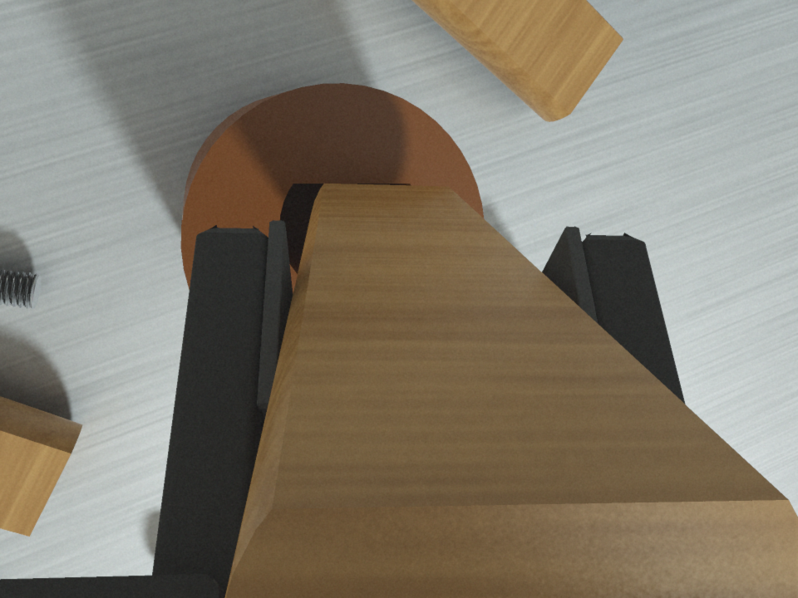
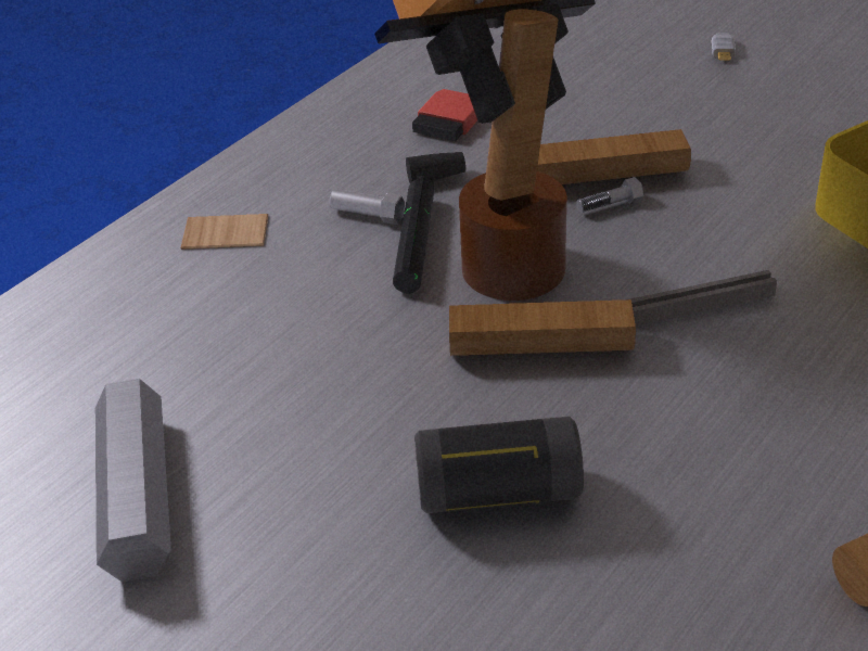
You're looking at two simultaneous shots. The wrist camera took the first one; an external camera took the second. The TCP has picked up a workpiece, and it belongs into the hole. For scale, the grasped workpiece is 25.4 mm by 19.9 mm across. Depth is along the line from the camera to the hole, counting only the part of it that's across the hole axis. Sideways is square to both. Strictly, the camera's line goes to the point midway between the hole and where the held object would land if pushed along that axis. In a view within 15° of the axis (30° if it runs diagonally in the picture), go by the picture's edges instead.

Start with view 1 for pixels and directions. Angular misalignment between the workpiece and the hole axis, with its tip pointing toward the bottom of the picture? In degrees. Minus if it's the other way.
-9

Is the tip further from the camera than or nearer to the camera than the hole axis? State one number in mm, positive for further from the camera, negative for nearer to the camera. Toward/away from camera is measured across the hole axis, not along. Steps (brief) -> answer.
View 1: tip at (385, 227), hole at (352, 226)
View 2: tip at (509, 190), hole at (513, 202)
Let g be the gap along the axis, d the offset away from view 1's camera, and s the offset downward in view 1
s ≈ -2.8 mm
In view 1 it looks 4.7 mm out along the axis: 0.26 g + 0.96 d + 0.04 s = 4.7
In view 2 it looks 5.7 mm out along the axis: 0.82 g - 0.06 d + 0.57 s = 5.7
Solving: g = 9.1 mm, d = 2.6 mm
Answer: 2.6

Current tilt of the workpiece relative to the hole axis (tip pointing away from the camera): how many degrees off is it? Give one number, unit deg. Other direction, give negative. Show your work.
Tip at (385, 227)
50 mm back along its center line: (418, 328)
If it were straight, that would be at (518, 301)
The difference has a component of 65.8 px nearer to the camera
At about 8.92 px/mm, that's 65.8 / 8.92 = 7.4 mm
Its rear end leans asin(7.4 / 50) = 9° that way, so its tip points further from the camera
Answer: 9

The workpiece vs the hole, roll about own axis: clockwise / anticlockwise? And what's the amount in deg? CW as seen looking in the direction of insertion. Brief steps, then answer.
Across its tip, its midline runs from (310, 226) to (459, 229)
Matched to the hole, that would run from (310, 226) to (459, 229)
So it's rolled about 0°
Answer: 0 degrees
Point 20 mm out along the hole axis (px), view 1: (381, 245)
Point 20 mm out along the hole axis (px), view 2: (513, 169)
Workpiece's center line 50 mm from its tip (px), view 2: (521, 97)
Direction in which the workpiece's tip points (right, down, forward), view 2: [-0.09, 0.86, 0.51]
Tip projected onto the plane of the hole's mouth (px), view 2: (509, 205)
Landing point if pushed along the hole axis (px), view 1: (372, 220)
